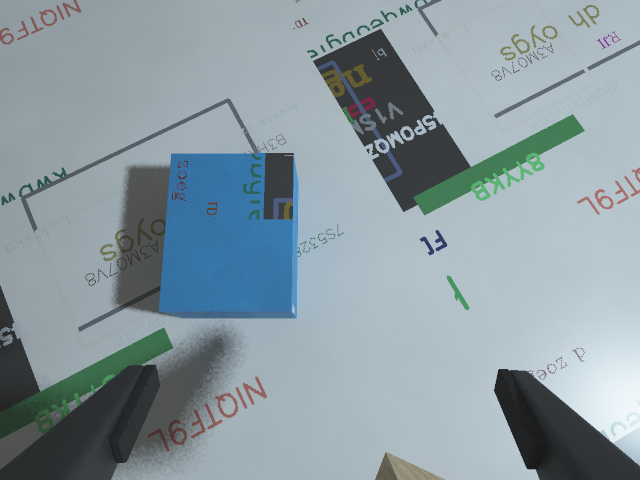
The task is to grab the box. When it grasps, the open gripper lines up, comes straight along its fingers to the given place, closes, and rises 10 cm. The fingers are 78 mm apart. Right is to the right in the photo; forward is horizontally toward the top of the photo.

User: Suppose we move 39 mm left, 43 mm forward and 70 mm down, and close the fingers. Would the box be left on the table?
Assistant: No

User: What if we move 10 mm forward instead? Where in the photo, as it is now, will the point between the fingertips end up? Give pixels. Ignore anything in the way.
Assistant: [326, 332]

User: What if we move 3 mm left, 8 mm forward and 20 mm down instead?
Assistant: [315, 343]
